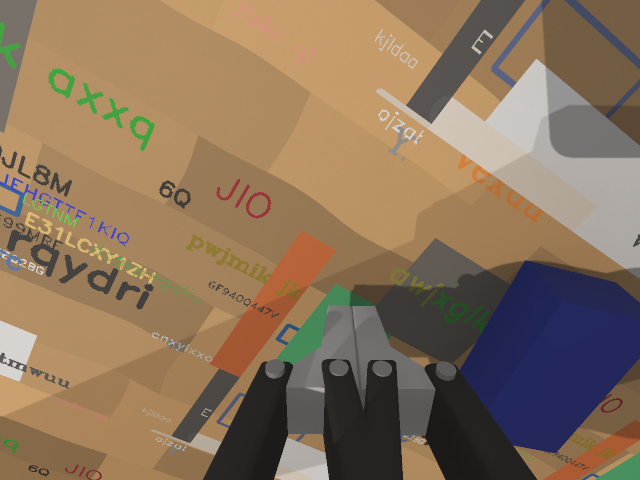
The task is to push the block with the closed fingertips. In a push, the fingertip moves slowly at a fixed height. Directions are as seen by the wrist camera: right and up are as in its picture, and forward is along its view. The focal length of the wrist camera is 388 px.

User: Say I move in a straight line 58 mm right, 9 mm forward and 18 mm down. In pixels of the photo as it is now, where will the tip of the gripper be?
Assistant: (522, 374)

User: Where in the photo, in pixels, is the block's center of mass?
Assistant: (541, 360)

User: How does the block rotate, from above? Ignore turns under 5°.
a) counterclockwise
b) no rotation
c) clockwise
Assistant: a

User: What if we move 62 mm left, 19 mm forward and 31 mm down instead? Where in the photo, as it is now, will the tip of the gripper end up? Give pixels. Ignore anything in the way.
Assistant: (175, 399)

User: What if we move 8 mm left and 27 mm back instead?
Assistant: (325, 352)

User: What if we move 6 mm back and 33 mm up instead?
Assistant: (352, 220)
